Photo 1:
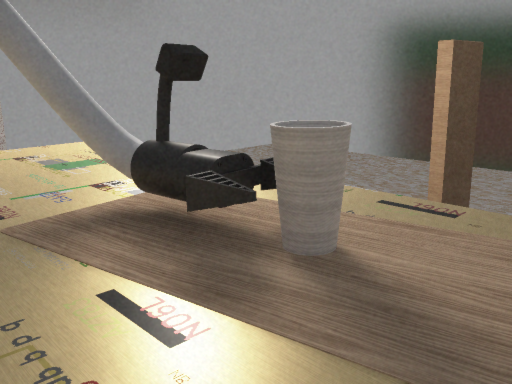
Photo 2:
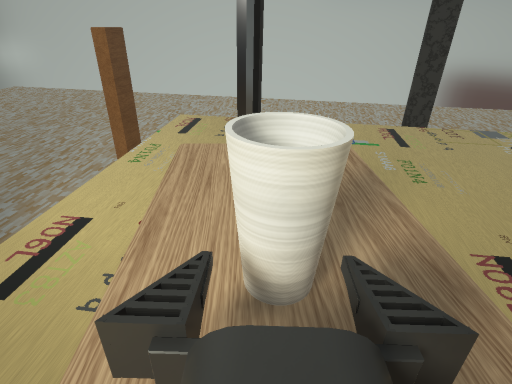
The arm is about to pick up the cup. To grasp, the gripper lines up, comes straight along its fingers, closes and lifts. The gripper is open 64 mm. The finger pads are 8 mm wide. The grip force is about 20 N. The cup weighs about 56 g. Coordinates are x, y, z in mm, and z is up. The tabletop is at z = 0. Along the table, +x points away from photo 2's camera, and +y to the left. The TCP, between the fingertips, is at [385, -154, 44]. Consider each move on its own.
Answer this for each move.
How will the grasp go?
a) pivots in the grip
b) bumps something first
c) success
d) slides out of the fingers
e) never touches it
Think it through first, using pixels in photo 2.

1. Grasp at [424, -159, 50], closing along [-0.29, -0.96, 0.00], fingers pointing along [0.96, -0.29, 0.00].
Open fingertips: [233, 199] and [338, 217]
Their height above the table: 50 mm
Way in: clear.
The fingers overlap it by 34 mm from their tips.
Width at the pads: 53 mm
Once gripped, the pads press on it about 5° from head-on.
Weight: about 56 g
Center of mass: [282, 214]
The pads can hold that.
Answer: c

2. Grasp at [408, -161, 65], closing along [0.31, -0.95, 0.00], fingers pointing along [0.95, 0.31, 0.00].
Open fingertips: [231, 208] and [343, 192]
Their height above the table: 65 mm
Way in: clear.
The fingers overlap it by 18 mm from their tips.
Width at the pads: 52 mm
Once gripped, the pads press on it about 20° from head-on.
Weight: about 56 g
Center of mass: [282, 214]
The pads can hold that.
Answer: c

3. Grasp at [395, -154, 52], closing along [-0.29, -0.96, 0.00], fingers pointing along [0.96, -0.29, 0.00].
Open fingertips: [220, 223] and [341, 247]
Their height above the table: 52 mm
Way in: clear.
The fingers overlap it by 5 mm from their tips.
They meet a corner or a slope.
That's too steep for friction to hold.
Answer: d

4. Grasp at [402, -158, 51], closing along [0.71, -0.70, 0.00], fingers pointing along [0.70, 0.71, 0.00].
Open fingertips: [240, 255] and [318, 206]
Their height above the table: 51 mm
Way in: a finger hits the cup at [328, 205].
Answer: b

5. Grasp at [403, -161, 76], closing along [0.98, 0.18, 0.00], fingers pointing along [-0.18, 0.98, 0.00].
Open fingertips: [277, 162] and [314, 222]
Their height above the table: 76 mm
Way in: a finger hits the cup at [316, 154].
Answer: b
